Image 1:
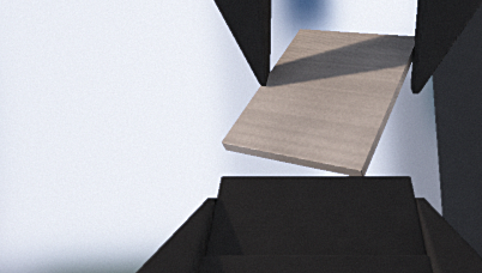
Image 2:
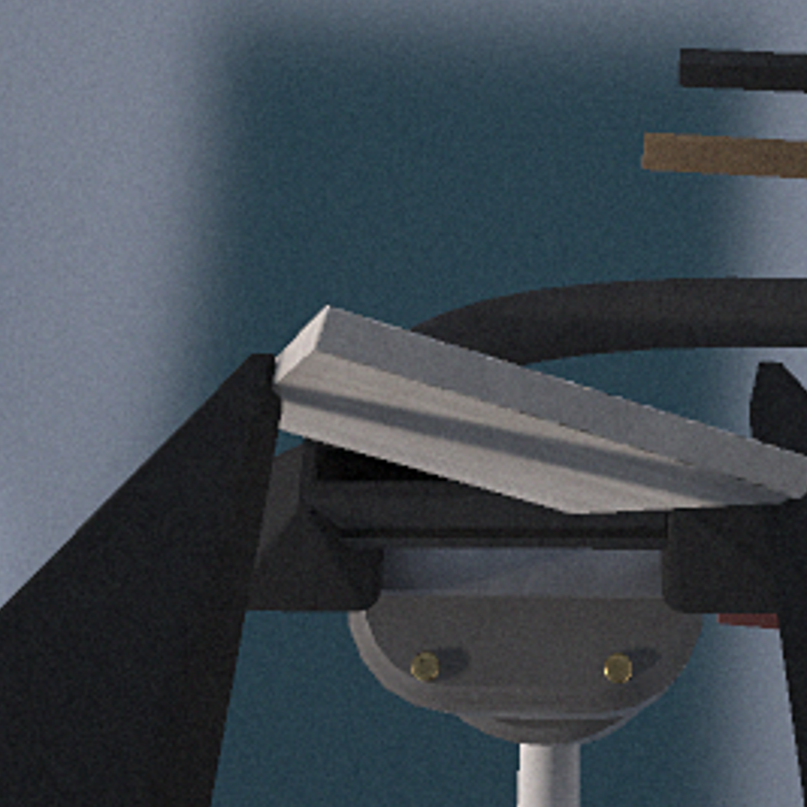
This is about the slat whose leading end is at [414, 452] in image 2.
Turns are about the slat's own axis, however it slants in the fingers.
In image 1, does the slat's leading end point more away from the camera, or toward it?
Toward

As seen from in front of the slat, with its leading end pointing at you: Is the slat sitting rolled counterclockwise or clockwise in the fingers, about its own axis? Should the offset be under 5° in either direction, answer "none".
Counterclockwise

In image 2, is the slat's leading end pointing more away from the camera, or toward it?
Away

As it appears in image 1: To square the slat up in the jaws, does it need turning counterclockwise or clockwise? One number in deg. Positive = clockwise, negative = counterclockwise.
13
